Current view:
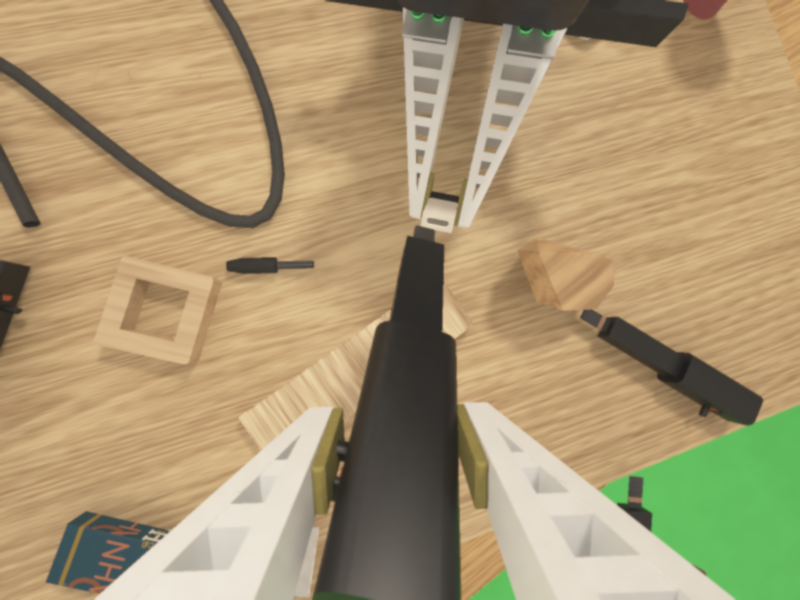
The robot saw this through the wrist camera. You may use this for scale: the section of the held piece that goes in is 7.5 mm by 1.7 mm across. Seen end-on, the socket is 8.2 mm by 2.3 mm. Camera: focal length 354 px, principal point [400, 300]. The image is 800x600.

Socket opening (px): [437, 222]
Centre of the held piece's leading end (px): [424, 229]
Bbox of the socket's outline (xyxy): [426, 218, 448, 227]
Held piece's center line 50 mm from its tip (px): [413, 328]
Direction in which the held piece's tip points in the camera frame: [0.11, -0.63, 0.77]
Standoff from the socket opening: 1.0 cm
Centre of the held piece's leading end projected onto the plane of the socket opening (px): [428, 218]
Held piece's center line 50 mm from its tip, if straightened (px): [393, 314]
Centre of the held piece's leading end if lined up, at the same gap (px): [434, 233]
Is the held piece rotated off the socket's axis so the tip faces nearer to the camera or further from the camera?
Nearer
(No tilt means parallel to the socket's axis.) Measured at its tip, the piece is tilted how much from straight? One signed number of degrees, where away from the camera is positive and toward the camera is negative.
-3°
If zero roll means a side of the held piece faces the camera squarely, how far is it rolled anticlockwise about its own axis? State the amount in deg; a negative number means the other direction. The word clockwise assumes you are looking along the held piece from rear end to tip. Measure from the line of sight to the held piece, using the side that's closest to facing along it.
-9
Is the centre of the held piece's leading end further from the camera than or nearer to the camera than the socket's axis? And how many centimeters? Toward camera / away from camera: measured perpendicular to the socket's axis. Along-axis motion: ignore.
0.0 cm
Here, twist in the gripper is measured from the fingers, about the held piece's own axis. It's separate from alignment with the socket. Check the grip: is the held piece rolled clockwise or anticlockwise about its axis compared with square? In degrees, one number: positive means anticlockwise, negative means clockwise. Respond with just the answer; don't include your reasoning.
-13
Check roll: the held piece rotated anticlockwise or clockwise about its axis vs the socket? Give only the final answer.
Clockwise
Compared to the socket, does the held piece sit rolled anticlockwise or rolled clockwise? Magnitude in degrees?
Clockwise, 6°
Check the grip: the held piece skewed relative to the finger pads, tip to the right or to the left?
Right
